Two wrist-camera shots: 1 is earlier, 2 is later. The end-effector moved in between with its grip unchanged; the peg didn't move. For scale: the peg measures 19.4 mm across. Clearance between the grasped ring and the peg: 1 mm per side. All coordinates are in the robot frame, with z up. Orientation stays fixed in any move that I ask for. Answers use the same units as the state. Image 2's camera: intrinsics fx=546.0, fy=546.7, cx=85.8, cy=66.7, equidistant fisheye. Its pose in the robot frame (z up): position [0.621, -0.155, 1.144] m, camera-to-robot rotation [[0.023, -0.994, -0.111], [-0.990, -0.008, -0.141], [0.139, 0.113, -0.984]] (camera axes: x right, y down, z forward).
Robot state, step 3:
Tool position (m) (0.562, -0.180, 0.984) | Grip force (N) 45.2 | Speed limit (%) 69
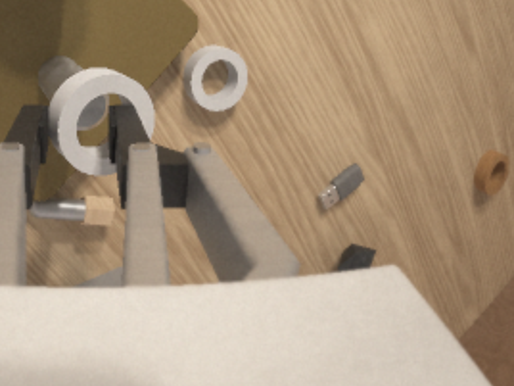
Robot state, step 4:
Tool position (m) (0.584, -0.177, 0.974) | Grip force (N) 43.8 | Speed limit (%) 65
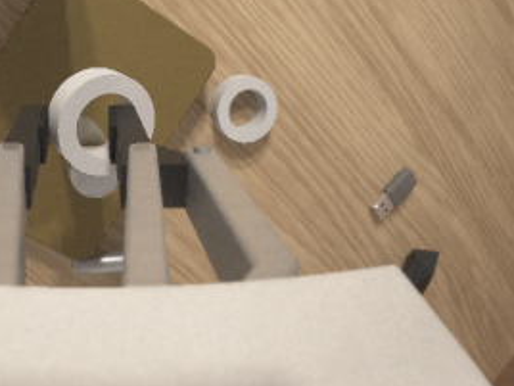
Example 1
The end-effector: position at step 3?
(0.562, -0.180, 0.984)
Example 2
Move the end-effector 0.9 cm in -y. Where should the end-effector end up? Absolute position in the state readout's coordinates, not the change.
(0.584, -0.186, 0.974)
